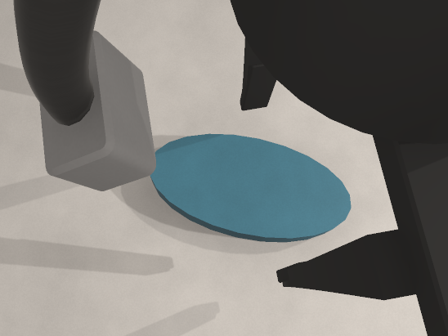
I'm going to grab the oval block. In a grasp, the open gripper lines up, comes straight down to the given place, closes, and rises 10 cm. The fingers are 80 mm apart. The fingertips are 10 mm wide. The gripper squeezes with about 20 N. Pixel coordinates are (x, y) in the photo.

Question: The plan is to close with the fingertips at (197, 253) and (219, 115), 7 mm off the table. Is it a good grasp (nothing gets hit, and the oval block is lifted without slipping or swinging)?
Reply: Yes.
